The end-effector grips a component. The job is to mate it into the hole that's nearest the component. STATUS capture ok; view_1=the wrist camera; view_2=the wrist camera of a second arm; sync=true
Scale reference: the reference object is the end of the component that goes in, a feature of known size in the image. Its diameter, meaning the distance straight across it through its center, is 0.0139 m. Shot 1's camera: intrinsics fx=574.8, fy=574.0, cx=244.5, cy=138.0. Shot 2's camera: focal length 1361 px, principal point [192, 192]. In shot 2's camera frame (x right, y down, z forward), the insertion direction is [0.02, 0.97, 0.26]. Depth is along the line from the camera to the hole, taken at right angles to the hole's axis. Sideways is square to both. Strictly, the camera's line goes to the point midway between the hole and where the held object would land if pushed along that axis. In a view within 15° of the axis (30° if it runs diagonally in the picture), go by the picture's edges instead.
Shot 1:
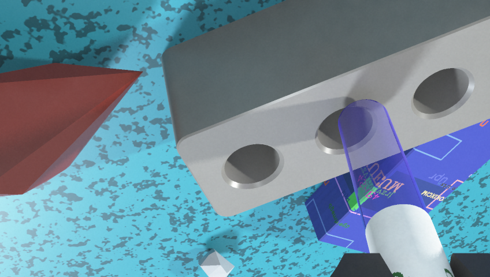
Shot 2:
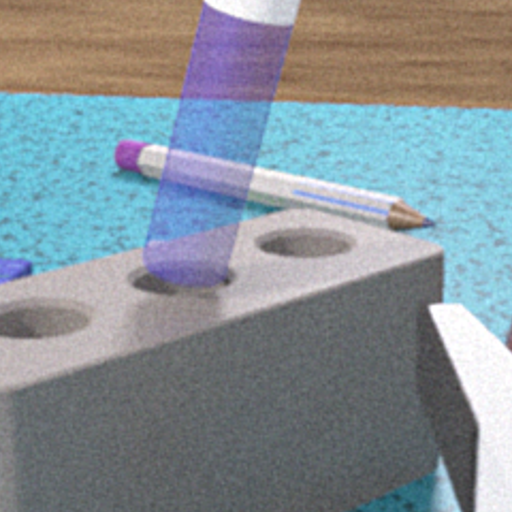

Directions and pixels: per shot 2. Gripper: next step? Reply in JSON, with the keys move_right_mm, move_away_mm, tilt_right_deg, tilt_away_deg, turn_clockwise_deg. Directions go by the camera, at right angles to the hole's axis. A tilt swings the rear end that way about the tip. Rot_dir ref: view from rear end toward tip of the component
{"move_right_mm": -0.2, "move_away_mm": 7.8, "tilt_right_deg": -15, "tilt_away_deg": 6, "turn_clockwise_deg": 0}
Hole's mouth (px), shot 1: [346, 131]
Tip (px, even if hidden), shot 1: [362, 119]
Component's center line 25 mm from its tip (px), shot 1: [380, 174]
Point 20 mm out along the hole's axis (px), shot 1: [371, 182]
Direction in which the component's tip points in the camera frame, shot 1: [0.00, -0.55, 0.83]
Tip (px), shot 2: [182, 270]
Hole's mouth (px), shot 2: [181, 276]
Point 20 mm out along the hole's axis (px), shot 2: [178, 161]
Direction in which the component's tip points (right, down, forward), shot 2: [-0.23, 0.91, 0.34]
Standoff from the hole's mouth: 3.7 mm
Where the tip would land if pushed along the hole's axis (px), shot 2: [183, 291]
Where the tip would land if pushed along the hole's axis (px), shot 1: [358, 110]
